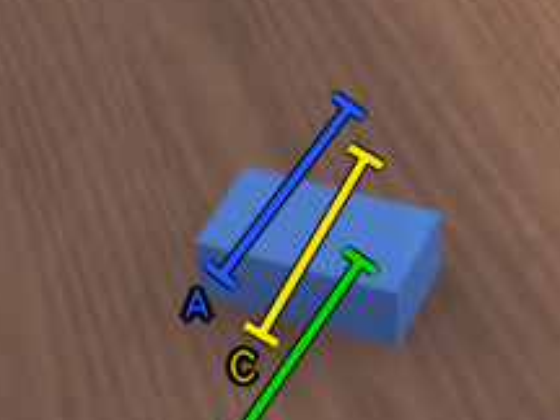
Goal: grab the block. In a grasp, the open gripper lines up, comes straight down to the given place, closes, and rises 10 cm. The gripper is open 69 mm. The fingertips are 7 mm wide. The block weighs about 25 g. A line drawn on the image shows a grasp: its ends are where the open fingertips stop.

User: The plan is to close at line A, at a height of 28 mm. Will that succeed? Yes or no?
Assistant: No
